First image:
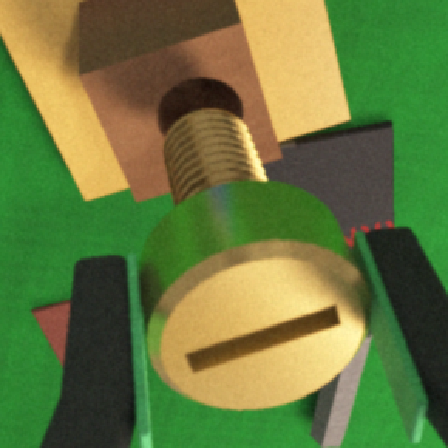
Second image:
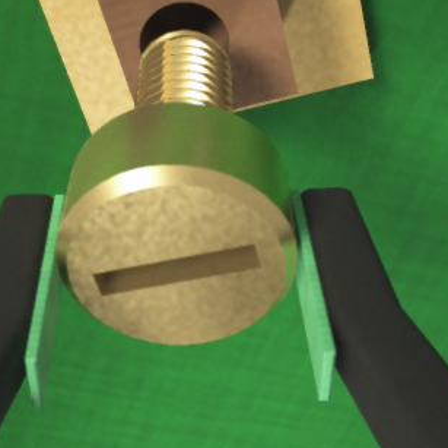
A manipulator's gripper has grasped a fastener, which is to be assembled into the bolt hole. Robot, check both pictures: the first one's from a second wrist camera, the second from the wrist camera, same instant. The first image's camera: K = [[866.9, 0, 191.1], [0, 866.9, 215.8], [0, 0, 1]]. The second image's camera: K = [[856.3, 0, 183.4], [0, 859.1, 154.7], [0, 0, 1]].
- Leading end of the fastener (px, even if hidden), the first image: [206, 145]
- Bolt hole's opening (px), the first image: [200, 115]
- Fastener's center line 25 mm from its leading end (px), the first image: [225, 212]
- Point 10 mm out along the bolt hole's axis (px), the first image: [204, 140]
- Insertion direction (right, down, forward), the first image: [-0.10, -0.64, 0.76]
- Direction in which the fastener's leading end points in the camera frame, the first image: [-0.14, -0.59, 0.80]
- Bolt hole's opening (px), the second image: [184, 44]
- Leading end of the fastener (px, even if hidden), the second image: [185, 69]
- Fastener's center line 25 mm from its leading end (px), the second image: [182, 137]
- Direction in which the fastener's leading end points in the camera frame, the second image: [0.03, -0.59, 0.80]
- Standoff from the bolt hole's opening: 12.2 mm
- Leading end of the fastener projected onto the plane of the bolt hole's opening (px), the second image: [184, 44]
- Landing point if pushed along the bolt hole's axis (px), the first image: [200, 115]

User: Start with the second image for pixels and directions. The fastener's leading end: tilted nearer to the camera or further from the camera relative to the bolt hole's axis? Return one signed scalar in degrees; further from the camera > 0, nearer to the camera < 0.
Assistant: -3

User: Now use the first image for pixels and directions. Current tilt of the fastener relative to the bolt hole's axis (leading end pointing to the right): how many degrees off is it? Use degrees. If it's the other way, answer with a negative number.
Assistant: -3

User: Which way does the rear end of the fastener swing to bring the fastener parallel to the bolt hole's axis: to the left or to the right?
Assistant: Left
